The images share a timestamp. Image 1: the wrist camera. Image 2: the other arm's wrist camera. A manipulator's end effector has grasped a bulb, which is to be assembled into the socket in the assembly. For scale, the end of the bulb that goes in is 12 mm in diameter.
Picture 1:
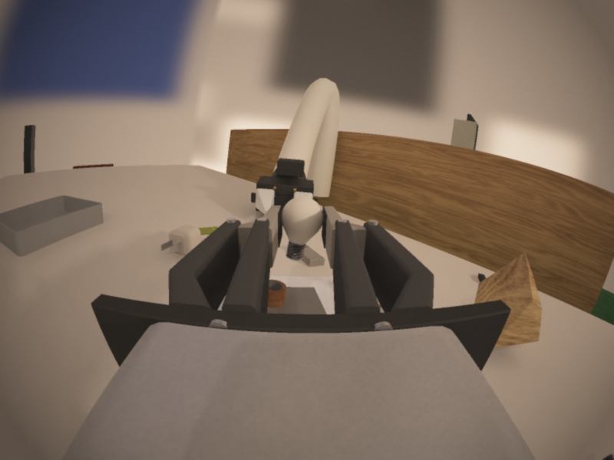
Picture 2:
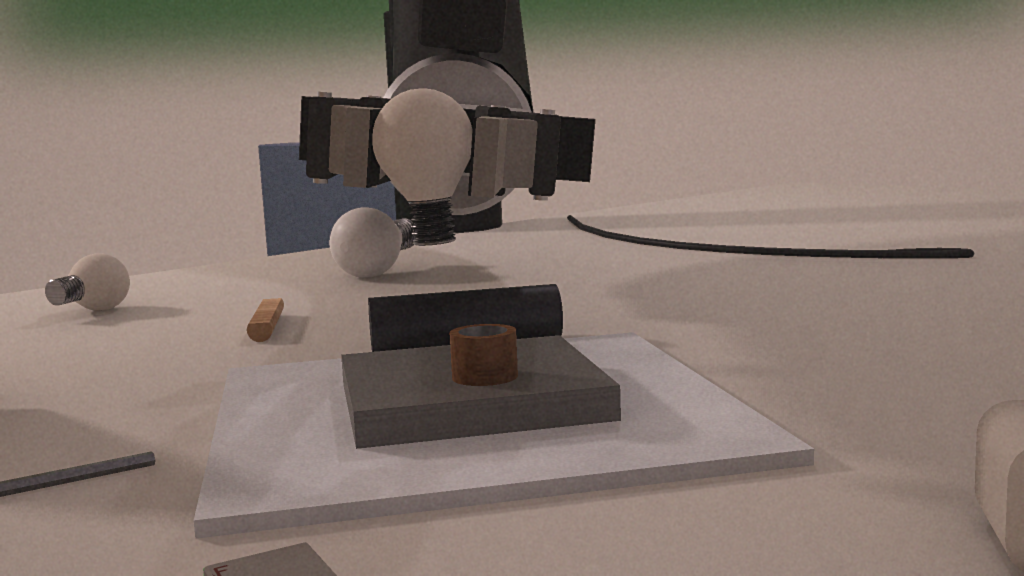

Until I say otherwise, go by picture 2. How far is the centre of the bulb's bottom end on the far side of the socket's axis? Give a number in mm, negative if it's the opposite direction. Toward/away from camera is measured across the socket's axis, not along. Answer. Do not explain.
2

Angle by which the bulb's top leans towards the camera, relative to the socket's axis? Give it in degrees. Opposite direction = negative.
0
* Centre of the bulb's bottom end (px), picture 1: (294, 257)
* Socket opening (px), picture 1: (273, 285)
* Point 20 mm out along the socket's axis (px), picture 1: (276, 260)
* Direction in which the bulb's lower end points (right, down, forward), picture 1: [-0.20, 0.94, 0.29]
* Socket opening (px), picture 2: (482, 330)
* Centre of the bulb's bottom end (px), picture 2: (434, 242)
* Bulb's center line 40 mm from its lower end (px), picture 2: (417, 92)
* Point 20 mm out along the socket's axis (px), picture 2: (479, 258)
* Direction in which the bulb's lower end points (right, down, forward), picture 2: [0.10, 0.98, 0.17]
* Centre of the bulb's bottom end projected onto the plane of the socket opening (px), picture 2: (439, 331)
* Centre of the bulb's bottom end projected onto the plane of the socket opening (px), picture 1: (290, 288)
